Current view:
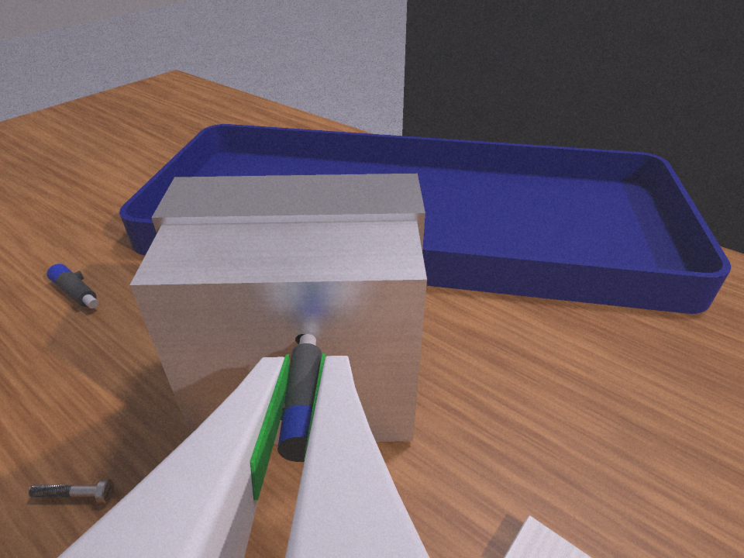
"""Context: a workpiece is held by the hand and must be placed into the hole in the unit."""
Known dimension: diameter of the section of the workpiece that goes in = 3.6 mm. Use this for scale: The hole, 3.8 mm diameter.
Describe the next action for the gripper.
Tilt the workpiece's tail end 3 degrees farther from the camera, pivoting on its tip. Move the workpiece 1.0 mm left. Then guide it straight in.
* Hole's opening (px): (303, 339)
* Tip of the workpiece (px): (308, 339)
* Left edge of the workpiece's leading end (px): (300, 338)
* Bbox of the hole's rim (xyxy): [295, 333, 312, 345]
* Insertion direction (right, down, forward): [-0.03, -0.64, 0.77]

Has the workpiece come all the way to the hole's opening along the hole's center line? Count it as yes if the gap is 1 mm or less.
Yes
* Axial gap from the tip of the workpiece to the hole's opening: 0.2 mm
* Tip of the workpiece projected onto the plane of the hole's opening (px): (308, 338)
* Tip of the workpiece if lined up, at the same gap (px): (303, 340)
